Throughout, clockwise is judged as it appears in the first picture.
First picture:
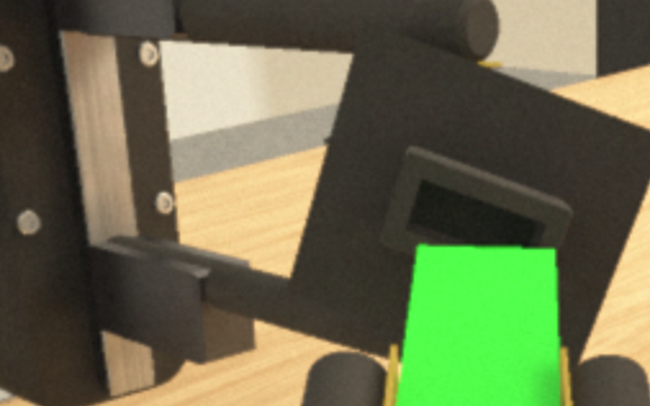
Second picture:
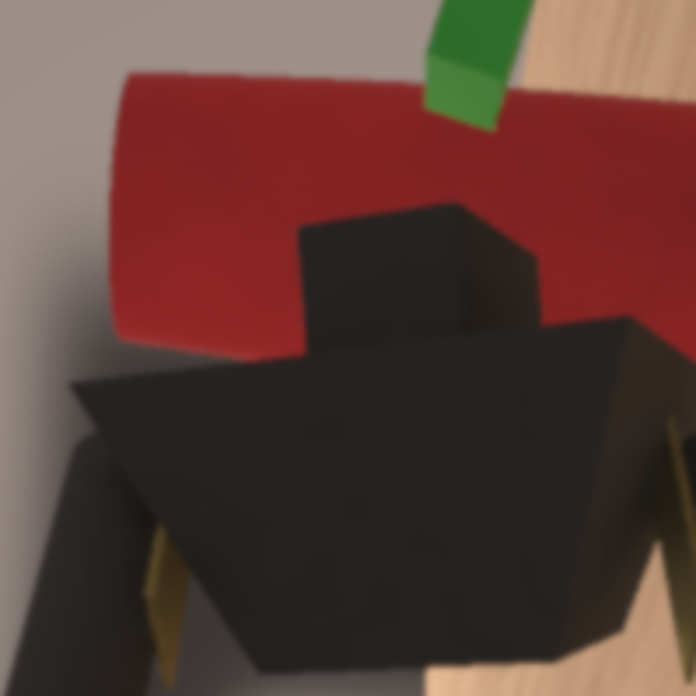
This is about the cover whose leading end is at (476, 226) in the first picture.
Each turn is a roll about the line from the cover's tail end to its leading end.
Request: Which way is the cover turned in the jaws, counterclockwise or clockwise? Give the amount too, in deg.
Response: clockwise, 18 deg
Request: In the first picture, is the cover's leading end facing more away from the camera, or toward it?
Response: toward
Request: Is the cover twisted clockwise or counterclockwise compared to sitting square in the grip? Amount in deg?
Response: clockwise, 18 deg
